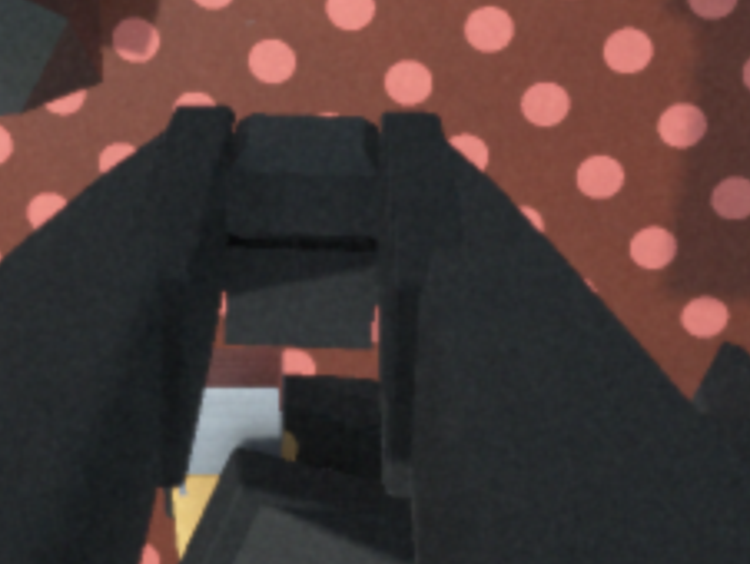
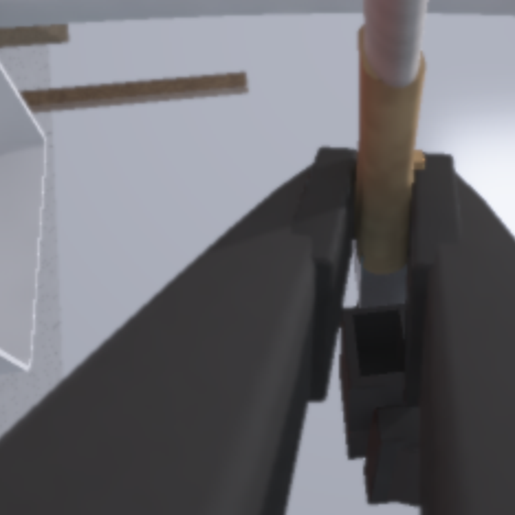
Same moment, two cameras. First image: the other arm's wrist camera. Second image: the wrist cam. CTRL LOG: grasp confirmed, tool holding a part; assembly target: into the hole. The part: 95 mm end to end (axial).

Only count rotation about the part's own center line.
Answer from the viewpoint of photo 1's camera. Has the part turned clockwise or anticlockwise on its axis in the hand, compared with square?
Clockwise

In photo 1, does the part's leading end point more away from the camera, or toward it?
Toward

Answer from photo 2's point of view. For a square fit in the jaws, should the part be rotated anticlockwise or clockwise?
Clockwise

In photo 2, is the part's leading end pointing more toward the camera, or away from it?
Away
